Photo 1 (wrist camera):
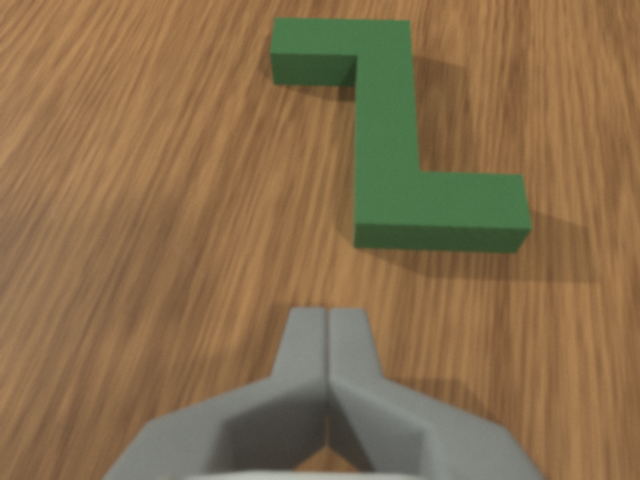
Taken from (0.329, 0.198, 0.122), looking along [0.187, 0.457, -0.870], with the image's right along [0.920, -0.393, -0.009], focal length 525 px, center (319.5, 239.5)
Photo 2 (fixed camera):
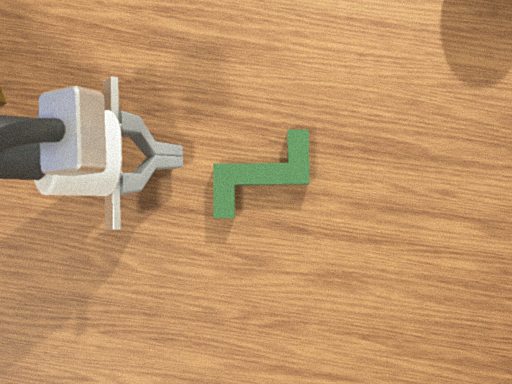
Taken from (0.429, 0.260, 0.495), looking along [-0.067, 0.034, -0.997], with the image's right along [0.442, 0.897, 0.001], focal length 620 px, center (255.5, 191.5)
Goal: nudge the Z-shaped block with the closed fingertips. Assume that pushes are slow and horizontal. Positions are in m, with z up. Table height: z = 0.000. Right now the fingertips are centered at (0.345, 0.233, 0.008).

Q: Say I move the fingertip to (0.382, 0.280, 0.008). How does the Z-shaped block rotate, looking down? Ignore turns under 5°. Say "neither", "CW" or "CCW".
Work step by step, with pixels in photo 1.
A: The push goes from (328, 341) to (382, 138).
In photo 1, it goes mostly up.
The center of mass is at (384, 124). Projected to the push's height, it's at (384, 119).
The push's line passes through the center of mass.
Pushing up, through the center of mass, slides it with almost no turn.
Answer: neither
